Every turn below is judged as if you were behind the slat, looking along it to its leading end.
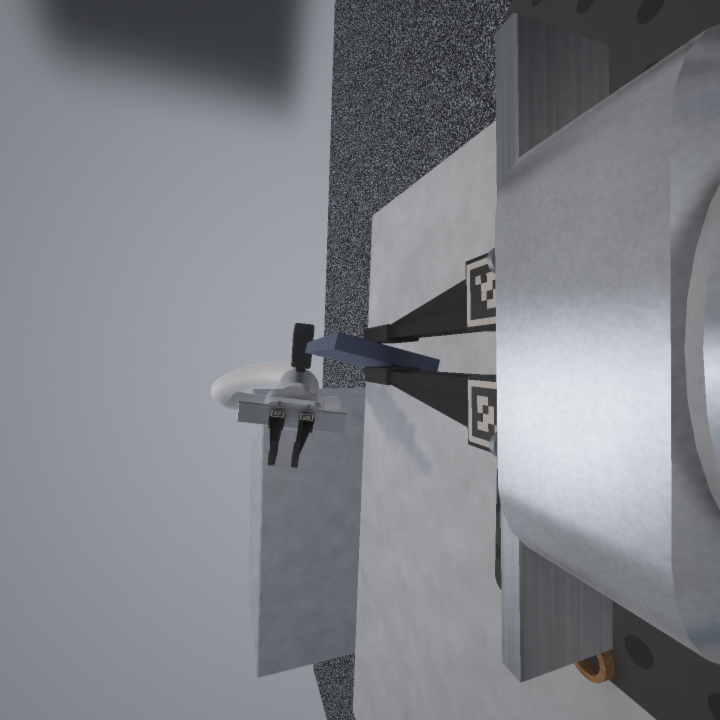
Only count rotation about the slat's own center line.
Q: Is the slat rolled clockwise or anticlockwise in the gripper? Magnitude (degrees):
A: 15° clockwise
